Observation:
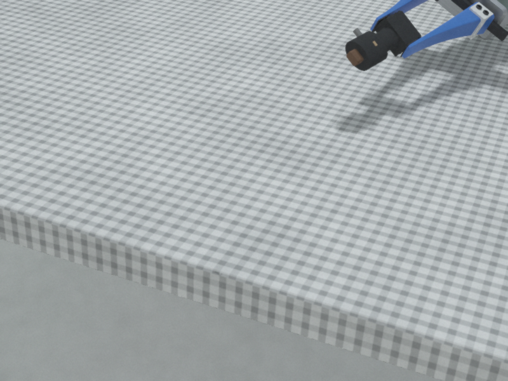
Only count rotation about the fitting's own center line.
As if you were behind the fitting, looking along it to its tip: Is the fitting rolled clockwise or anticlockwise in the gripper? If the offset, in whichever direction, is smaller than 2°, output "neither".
anticlockwise

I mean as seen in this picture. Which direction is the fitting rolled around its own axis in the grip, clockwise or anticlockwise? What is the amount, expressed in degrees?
13.7° clockwise

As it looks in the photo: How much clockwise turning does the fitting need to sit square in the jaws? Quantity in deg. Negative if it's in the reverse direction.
-13.7

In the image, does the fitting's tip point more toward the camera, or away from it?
toward

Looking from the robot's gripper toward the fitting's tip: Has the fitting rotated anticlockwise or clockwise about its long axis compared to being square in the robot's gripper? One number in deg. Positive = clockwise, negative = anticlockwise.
-13.7
